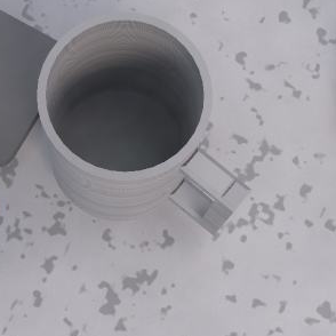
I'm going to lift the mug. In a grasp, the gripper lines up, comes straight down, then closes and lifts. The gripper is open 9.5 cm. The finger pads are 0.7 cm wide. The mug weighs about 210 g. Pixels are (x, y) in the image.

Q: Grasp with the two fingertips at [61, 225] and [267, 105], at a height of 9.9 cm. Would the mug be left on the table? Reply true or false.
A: true
